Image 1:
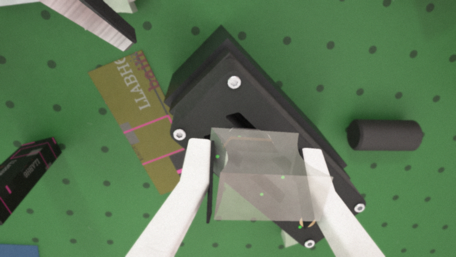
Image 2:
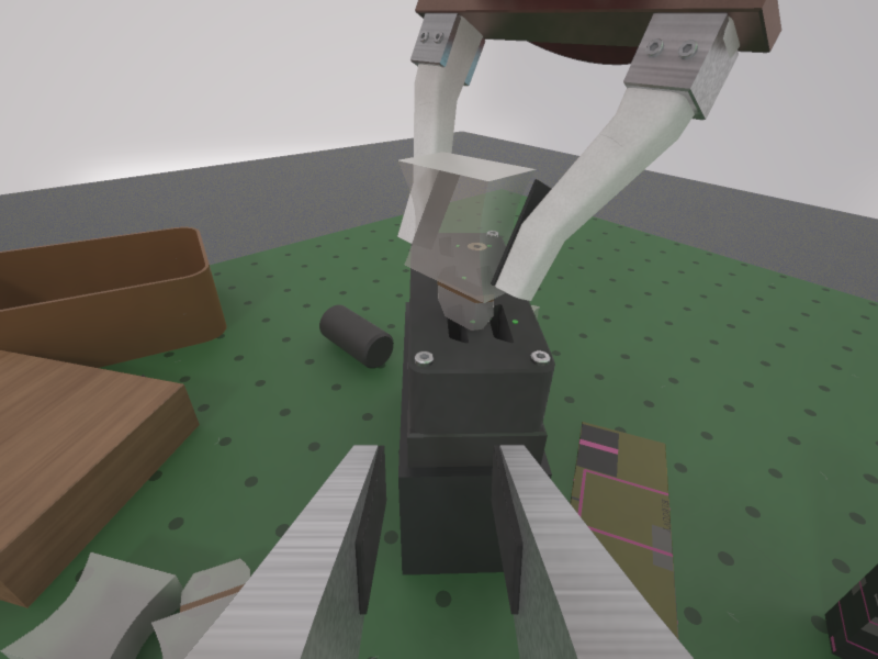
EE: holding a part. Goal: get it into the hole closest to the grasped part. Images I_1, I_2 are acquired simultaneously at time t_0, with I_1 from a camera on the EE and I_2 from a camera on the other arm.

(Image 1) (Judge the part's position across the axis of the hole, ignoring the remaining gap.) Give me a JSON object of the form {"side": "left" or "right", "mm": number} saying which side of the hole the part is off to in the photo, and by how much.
{"side": "left", "mm": 1.7}
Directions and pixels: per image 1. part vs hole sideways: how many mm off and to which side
1.7 mm, left
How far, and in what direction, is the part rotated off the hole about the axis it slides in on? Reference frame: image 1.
39 degrees counterclockwise
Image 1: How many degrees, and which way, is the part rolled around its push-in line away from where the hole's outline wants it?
39° counterclockwise.
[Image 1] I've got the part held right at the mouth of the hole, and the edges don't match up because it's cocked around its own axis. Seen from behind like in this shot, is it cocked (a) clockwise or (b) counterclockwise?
b
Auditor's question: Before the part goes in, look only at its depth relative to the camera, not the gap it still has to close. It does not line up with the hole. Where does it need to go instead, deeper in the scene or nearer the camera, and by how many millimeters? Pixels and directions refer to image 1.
Nearer the camera, 0.9 mm
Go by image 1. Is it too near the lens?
No
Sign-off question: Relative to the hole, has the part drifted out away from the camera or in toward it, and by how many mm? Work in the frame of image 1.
Out away from the camera, 0.9 mm
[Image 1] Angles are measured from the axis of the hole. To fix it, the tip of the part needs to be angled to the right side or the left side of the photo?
It needs to be angled to the right side.
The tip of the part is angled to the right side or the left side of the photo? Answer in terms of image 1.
It is angled to the left side.
